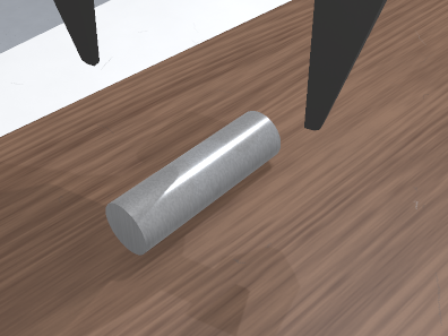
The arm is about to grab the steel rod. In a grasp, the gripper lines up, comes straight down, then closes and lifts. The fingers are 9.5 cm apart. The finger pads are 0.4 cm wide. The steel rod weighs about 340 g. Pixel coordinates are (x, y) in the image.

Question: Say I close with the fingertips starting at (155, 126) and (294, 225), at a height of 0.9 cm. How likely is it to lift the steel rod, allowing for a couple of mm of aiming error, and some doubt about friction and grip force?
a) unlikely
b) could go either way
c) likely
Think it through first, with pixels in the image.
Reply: Way in: clear.
The fingers overlap it by 1.7 cm from their tips.
Width at the pads: 2.5 cm
Once gripped, the pads press on it head-on.
Weight: about 340 g
Center of mass: (198, 177), 1.3 cm horizontally from the middle of where it's gripped
The pads can hold that.
Answer: c
